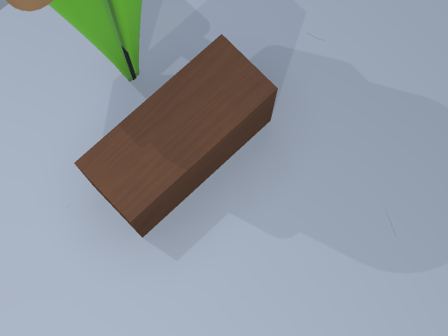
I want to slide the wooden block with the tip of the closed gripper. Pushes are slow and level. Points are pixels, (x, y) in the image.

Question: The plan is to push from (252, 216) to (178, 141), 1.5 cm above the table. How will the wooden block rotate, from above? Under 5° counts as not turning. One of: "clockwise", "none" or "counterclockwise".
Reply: none
